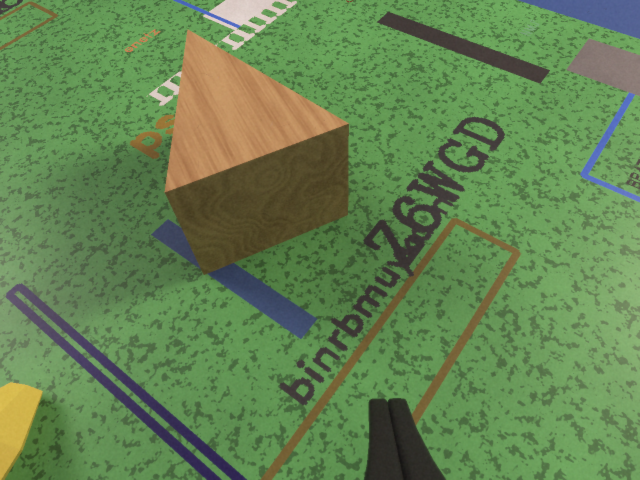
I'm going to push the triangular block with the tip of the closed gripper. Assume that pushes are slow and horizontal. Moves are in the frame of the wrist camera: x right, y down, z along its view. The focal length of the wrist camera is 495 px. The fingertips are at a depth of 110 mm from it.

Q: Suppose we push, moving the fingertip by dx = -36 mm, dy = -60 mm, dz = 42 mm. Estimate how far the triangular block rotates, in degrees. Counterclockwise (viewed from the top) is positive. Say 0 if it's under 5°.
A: 0
